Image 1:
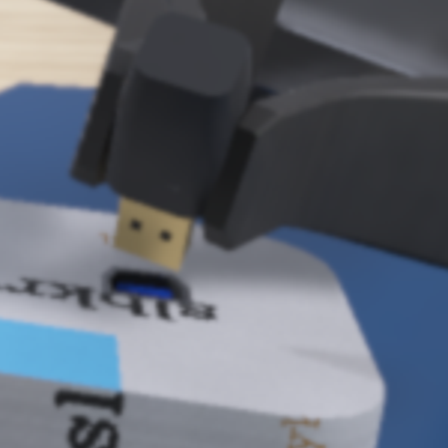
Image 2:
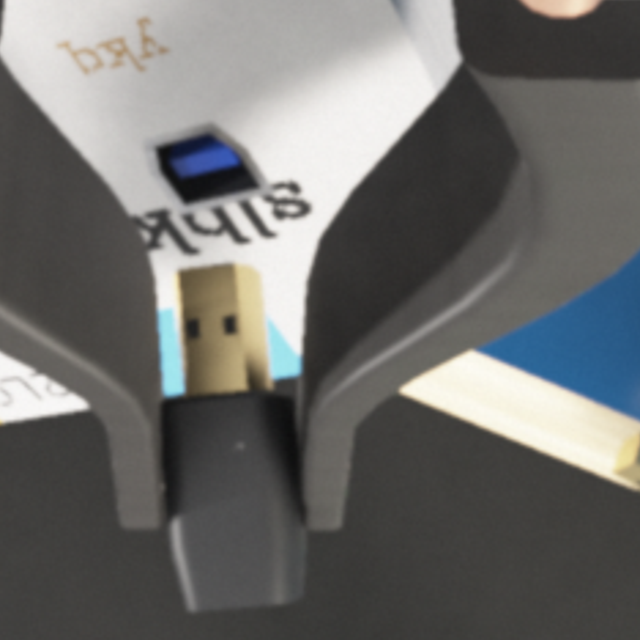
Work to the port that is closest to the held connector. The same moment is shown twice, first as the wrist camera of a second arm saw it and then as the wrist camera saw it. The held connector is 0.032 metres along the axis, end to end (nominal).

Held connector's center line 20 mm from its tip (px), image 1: [177, 127]

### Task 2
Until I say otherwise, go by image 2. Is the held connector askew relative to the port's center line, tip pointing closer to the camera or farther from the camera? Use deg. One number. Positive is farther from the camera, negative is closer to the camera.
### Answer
-27

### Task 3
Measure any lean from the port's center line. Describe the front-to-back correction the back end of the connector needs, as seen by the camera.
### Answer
Leaning toward the camera
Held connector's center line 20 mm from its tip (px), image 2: [234, 481]

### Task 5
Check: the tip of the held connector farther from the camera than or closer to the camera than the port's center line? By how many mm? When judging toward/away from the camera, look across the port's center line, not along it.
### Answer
4.3 mm farther

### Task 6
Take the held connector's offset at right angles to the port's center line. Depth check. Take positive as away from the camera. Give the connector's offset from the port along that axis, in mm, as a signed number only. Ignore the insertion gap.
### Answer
+4.3
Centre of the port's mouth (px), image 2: [203, 168]
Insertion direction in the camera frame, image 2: [0.14, -0.90, 0.41]

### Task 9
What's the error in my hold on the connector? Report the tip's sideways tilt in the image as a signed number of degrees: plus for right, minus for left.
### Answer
-18°

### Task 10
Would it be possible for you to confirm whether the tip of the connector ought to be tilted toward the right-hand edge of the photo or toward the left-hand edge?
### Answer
It ought to be tilted toward the right-hand edge.
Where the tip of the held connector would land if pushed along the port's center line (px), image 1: [146, 300]

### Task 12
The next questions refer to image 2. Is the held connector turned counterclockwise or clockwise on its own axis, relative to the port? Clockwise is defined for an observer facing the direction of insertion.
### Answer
Clockwise
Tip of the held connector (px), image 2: [214, 270]
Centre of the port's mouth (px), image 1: [145, 284]
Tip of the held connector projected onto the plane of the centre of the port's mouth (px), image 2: [227, 205]
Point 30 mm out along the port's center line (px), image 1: [179, 49]
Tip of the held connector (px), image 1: [155, 238]

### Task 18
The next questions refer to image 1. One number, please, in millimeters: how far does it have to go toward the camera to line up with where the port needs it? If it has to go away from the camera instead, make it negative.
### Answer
-5.2 mm

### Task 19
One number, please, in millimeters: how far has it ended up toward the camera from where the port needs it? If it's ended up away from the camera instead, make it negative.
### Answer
+5.2 mm

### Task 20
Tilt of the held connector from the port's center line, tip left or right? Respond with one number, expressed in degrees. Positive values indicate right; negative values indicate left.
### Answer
-2
